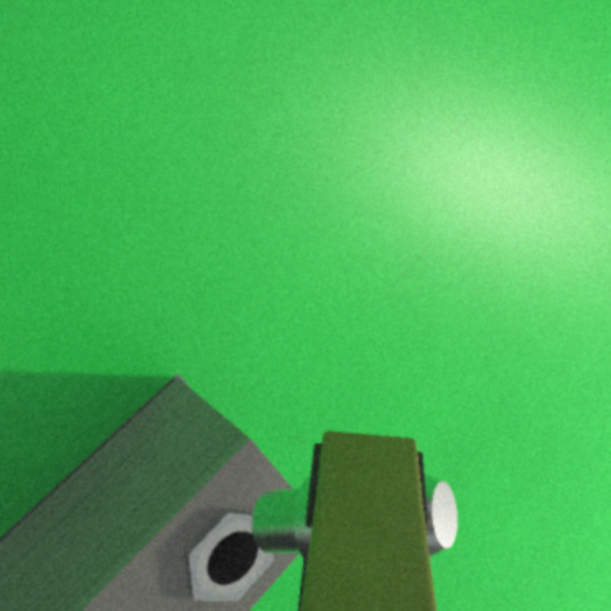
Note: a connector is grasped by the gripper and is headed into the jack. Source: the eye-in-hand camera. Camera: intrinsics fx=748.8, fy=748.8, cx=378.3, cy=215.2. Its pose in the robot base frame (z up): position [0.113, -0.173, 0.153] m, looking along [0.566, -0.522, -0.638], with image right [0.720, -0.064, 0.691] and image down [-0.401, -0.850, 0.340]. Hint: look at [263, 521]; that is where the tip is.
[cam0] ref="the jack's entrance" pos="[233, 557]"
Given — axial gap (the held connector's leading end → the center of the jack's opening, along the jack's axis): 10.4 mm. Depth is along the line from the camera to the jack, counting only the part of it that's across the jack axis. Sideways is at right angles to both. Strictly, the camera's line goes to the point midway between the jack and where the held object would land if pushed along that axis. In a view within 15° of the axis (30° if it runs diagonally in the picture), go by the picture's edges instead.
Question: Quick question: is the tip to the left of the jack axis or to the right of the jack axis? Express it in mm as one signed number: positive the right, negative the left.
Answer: 9.5

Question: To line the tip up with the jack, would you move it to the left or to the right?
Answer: left

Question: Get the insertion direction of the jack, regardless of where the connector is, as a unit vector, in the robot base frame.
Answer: [0.07, -0.23, -0.97]

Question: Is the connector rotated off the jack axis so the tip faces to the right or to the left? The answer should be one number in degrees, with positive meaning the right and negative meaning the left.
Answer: -34

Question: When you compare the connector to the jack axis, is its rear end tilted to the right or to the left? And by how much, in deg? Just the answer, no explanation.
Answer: 34° right

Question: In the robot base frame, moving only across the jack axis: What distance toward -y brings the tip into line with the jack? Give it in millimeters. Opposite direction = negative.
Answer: 12.1

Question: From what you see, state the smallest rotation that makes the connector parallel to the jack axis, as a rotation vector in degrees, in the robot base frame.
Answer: [9, -32, 8]

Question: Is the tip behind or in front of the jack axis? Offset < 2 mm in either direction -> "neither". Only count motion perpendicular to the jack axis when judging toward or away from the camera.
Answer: in front

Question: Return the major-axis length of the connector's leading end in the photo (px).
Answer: 44

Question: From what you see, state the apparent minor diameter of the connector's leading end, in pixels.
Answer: 24

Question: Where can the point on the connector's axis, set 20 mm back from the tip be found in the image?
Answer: [343, 518]

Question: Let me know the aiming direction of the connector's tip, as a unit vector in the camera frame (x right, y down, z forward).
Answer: [-0.88, 0.21, 0.43]

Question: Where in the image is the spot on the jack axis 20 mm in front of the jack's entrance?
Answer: [276, 608]

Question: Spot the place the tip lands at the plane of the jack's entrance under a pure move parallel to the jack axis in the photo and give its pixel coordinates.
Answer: [241, 499]

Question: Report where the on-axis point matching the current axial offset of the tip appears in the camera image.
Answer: [254, 582]

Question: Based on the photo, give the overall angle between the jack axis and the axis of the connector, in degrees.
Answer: 34
